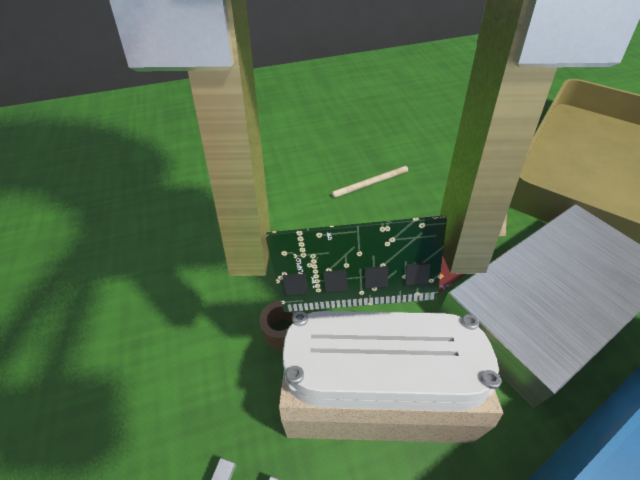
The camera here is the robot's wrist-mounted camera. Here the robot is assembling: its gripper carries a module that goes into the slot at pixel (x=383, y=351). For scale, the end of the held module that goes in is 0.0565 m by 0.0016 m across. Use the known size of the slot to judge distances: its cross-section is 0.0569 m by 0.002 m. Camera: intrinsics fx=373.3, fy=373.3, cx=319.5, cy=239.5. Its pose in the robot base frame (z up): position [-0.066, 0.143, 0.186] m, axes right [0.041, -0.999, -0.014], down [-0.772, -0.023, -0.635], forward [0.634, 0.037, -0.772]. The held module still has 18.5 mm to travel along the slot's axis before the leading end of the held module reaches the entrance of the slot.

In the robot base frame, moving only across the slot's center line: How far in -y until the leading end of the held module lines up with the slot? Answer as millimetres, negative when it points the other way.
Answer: 10.0
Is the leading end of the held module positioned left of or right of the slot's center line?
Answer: Left
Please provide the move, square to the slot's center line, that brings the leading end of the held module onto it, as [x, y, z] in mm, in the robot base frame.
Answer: [-7.0, -10.0, 1.6]
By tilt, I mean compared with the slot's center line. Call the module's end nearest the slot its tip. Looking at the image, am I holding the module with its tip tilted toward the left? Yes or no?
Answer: No
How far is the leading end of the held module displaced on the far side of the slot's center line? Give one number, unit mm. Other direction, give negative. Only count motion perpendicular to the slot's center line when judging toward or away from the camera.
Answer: 5.5
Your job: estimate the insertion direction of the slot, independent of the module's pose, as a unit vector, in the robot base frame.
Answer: [-0.21, 0.00, -0.98]
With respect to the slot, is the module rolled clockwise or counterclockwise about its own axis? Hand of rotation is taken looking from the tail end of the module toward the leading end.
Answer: Counterclockwise
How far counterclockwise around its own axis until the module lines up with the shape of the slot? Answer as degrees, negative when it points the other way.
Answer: -2
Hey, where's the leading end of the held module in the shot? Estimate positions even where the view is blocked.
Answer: [359, 304]
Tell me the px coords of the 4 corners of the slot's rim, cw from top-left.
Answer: [311, 348], [456, 351], [457, 355], [311, 352]
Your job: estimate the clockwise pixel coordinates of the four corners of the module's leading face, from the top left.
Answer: [286, 309], [434, 296], [435, 300], [286, 312]
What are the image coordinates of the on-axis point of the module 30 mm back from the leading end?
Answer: [355, 241]
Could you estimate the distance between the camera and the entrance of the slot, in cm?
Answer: 15.2 cm
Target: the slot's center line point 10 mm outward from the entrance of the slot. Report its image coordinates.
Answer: [386, 335]
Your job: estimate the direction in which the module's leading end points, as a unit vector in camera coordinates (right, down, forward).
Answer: [0.11, 0.79, 0.61]
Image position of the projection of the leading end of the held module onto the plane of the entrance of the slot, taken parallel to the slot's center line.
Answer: [357, 335]
